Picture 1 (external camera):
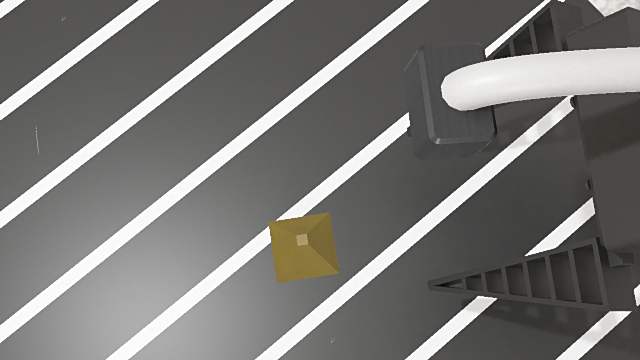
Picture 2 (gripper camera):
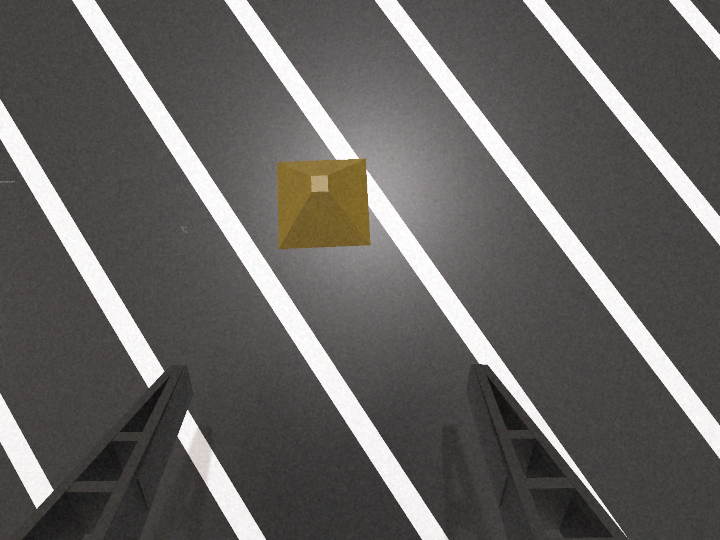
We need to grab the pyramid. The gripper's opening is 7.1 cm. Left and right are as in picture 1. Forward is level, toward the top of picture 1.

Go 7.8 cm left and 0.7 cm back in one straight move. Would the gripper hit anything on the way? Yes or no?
No
